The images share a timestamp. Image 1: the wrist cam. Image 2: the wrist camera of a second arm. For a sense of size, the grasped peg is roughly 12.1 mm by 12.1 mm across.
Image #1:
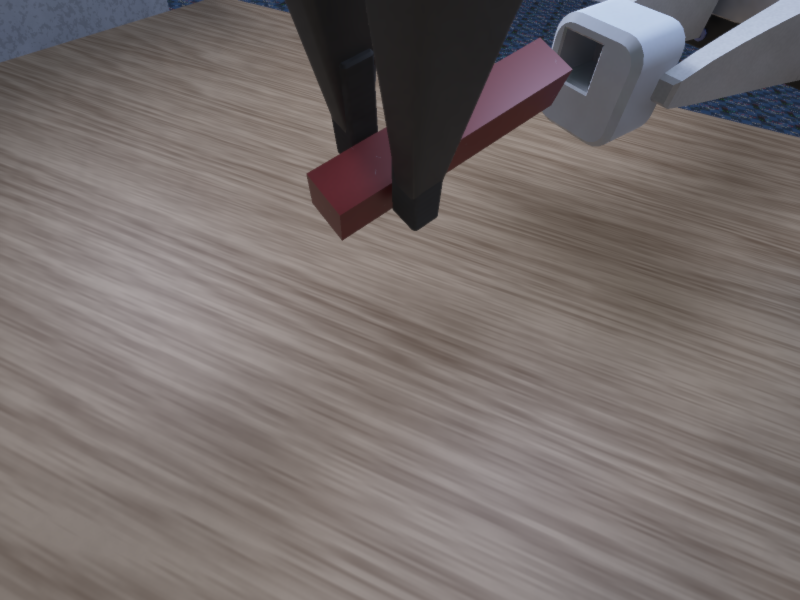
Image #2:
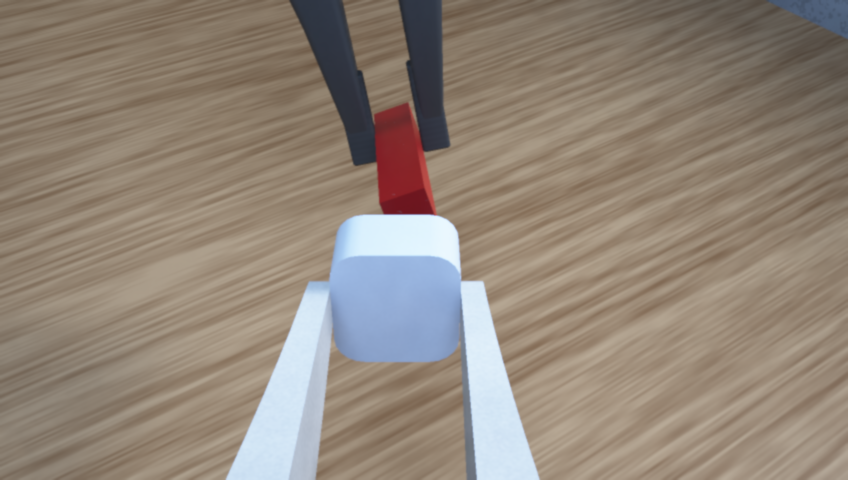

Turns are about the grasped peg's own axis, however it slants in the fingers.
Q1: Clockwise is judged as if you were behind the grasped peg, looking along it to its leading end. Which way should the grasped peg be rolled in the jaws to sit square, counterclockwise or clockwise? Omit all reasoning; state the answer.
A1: counterclockwise
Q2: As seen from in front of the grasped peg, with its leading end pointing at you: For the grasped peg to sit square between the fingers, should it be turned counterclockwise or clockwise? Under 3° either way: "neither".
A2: clockwise
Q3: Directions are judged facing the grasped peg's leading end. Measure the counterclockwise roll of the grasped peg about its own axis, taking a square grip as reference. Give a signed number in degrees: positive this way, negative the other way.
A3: 8
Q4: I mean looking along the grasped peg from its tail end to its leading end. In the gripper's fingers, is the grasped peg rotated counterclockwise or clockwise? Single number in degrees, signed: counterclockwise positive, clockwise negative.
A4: -8
